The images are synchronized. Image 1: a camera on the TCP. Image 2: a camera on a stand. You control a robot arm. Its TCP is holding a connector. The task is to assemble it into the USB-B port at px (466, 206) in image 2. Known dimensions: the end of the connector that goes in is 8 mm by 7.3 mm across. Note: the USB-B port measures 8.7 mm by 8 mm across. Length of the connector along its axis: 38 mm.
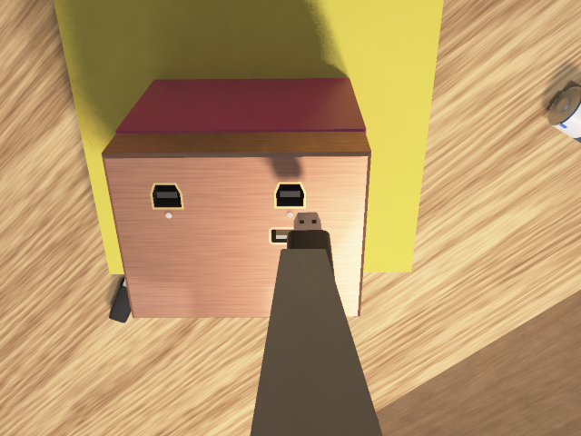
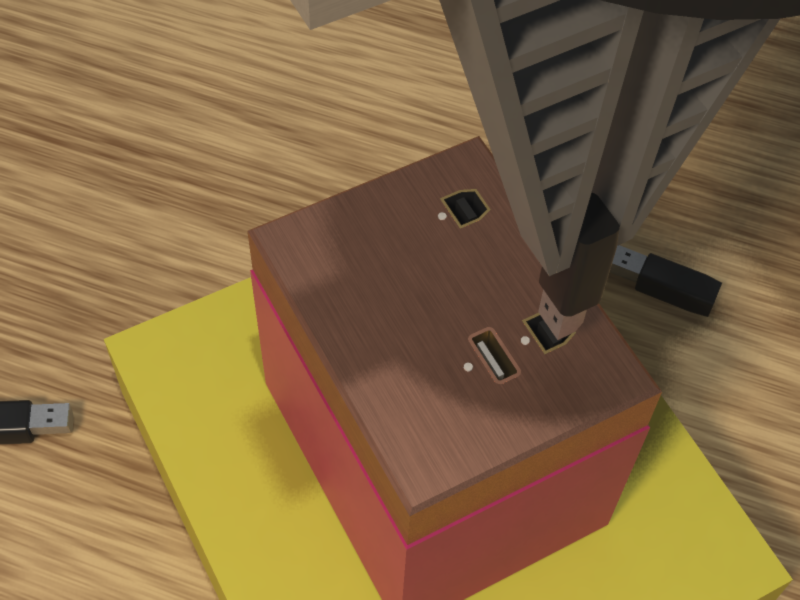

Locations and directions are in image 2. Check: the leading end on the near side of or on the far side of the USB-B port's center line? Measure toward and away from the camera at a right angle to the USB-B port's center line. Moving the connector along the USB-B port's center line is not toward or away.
near side

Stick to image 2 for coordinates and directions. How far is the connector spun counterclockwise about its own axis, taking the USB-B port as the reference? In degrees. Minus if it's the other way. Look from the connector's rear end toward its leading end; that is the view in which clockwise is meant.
0
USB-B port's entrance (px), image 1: (166, 196)
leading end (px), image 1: (307, 222)
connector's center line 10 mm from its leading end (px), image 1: (308, 240)
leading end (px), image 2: (562, 319)
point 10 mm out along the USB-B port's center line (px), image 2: (469, 181)
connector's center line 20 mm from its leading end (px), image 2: (574, 269)
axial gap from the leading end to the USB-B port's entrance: 13.4 mm
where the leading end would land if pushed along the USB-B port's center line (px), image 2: (554, 350)
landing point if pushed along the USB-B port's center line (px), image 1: (306, 201)
